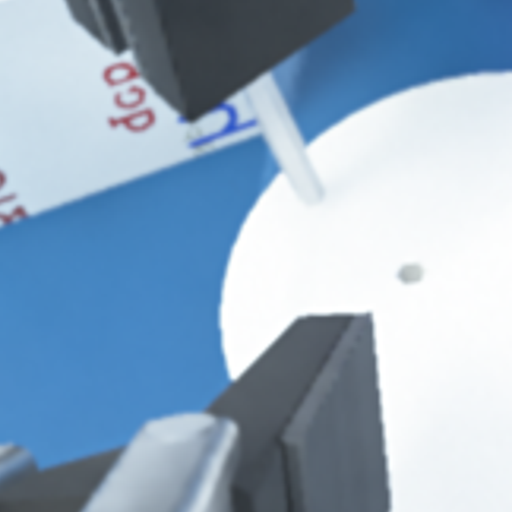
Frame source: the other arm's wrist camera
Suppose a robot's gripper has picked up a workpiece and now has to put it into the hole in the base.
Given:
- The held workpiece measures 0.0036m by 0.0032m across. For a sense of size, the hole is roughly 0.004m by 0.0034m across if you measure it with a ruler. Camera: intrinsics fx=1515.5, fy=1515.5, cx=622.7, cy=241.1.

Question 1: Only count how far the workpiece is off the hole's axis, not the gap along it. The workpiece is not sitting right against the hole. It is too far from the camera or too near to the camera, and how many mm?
Too far from the camera, by 13.7 mm.

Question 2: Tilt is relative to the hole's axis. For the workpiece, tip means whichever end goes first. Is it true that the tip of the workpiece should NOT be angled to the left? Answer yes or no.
no

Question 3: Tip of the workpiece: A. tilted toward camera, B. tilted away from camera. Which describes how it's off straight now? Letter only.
B

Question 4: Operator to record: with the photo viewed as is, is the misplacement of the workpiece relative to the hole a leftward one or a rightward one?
Leftward
